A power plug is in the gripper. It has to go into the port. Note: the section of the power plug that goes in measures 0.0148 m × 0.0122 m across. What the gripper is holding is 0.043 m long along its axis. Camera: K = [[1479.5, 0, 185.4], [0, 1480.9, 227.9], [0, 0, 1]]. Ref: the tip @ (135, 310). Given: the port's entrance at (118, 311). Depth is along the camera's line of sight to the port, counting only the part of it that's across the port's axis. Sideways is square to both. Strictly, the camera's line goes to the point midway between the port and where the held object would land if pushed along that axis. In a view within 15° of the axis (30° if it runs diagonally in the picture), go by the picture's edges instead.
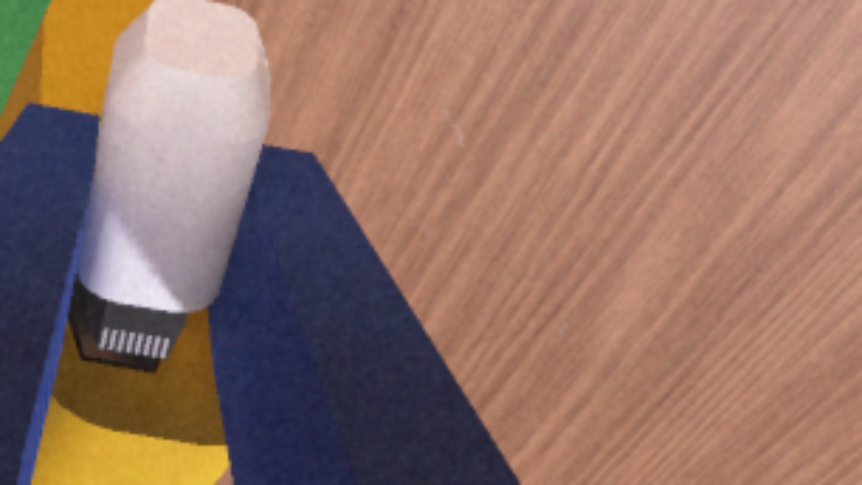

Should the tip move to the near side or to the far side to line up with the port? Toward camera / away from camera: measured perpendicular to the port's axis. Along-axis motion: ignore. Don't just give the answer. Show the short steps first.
Tip at (135, 310), port at (118, 311)
Gap along the axis ≈ 8.2 mm
Pushed straight in, it lands at (114, 344)
Its miss has a component of 30.2 px to the near side
Scale that way ≈ 6.14 px/mm
Offset = 30.2 / 6.14 = 4.9 mm
Final answer: far side
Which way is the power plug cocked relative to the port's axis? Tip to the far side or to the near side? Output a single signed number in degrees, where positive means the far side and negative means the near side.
-4
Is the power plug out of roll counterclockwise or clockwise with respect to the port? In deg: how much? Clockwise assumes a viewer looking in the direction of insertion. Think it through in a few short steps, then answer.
Across its tip, its midline runs from (87, 302) to (184, 318)
Matched to the port, that would run from (86, 307) to (184, 314)
So it's rolled about 7° clockwise
Final answer: clockwise, 7 degrees
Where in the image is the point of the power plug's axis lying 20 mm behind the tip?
(164, 193)
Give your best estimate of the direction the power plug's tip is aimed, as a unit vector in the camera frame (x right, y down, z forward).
[-0.19, 0.71, 0.68]
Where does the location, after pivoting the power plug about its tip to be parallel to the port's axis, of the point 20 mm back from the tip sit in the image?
(194, 218)
